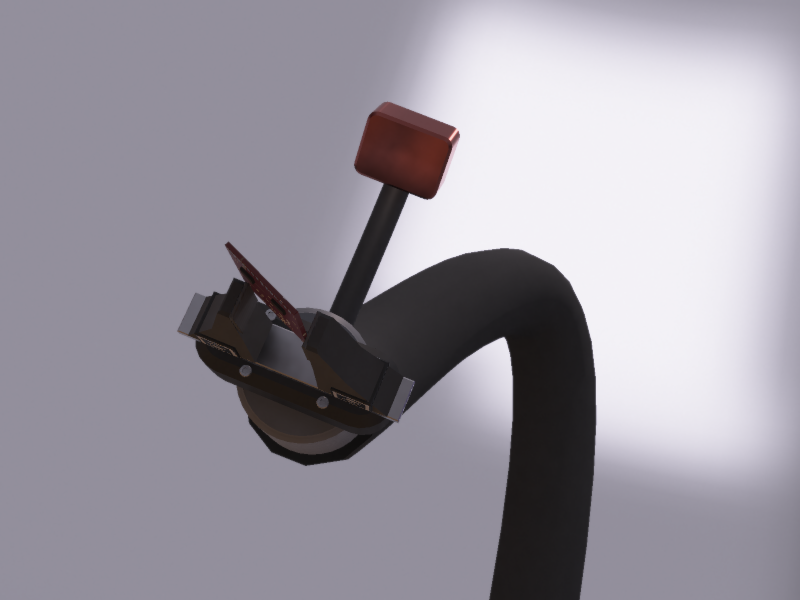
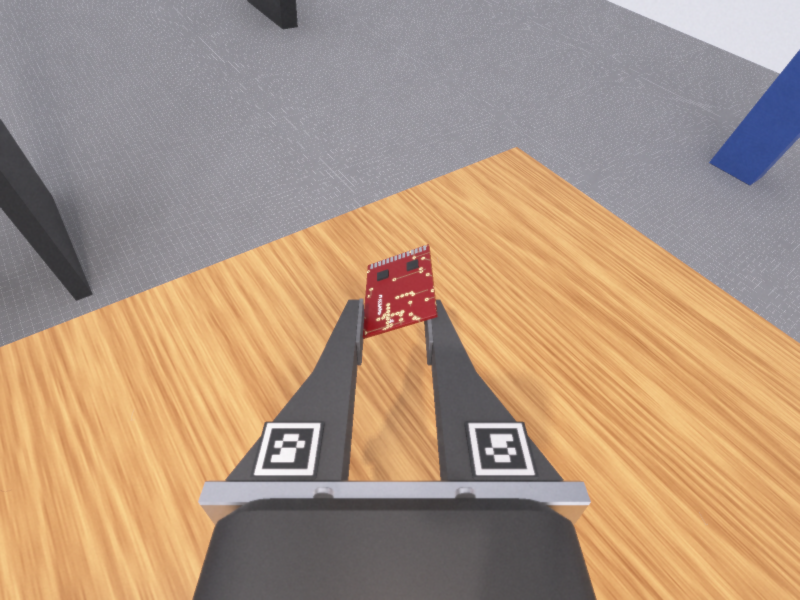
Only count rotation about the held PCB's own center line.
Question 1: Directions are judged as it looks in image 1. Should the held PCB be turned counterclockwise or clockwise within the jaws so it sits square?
counterclockwise

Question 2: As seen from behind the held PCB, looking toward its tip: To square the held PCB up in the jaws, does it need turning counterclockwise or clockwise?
clockwise

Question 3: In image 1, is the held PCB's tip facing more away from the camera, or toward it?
toward

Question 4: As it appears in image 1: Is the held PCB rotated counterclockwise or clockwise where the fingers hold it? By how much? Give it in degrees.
clockwise, 23°

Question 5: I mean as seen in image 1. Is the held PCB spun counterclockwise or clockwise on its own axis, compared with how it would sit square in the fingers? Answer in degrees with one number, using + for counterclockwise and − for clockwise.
-23
